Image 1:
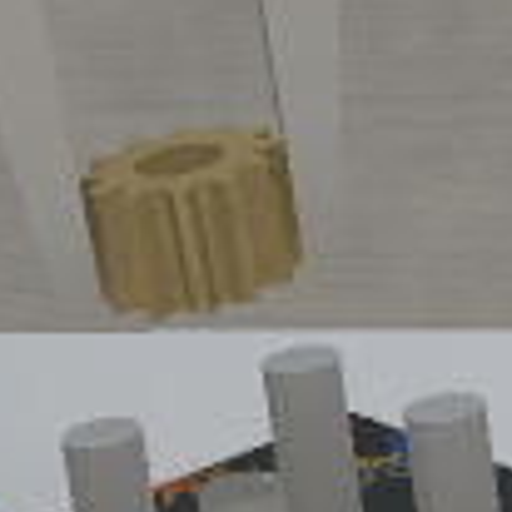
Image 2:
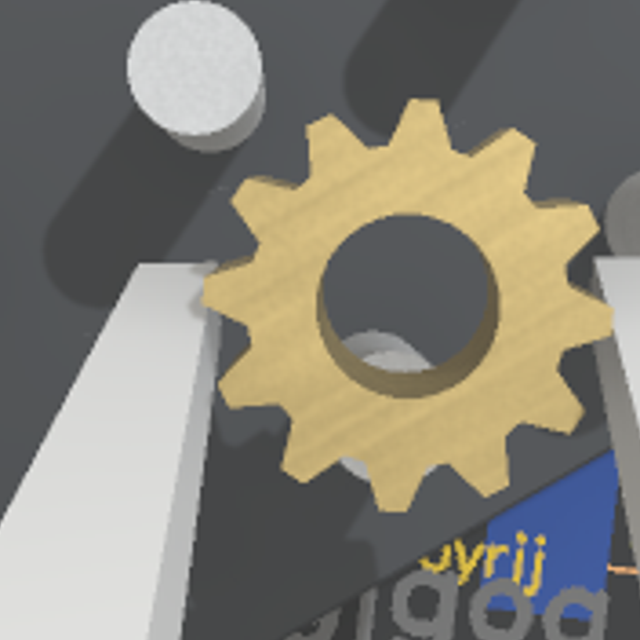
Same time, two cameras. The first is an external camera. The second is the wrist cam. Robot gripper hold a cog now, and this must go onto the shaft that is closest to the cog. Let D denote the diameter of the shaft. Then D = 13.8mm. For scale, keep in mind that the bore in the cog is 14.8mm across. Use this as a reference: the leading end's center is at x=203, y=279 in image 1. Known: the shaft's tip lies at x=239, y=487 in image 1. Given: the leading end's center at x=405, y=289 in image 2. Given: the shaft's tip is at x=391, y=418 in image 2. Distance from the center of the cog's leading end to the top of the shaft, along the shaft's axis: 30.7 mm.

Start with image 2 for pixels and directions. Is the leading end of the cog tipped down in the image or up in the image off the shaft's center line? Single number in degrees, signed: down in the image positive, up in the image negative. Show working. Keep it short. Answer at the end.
Leading end at x=405, y=289
20 mm back along its center line: x=408, y=305
If it were straight, that would be at x=419, y=295
The difference has a component of 10.2 px down in the image
At about 12.55 px/mm, that's 10.2 / 12.55 = 0.8 mm
Its back end leans asin(0.8 / 20) = 2° that way, so its leading end points up in the image
Final answer: -2
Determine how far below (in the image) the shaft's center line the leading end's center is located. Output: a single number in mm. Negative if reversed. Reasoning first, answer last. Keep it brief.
Leading end at x=405, y=289, shaft at x=391, y=418
Gap along the axis ≈ 30.7 mm
Pushed straight on, it lands at x=388, y=282
Its miss has a component of 136.4 px up in the image
Scale that way ≈ 9.73 px/mm
Offset = 136.4 / 9.73 = 14.0 mm
Final answer: -14.0
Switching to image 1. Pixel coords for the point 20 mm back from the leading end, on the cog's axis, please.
x=179, y=163
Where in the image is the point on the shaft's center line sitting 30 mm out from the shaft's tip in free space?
x=212, y=309
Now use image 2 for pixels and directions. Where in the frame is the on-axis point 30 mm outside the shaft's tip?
x=408, y=446
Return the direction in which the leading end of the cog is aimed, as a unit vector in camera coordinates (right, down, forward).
[-0.01, -0.03, 1.00]
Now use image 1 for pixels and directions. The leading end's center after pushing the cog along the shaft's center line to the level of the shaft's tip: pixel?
x=230, y=457
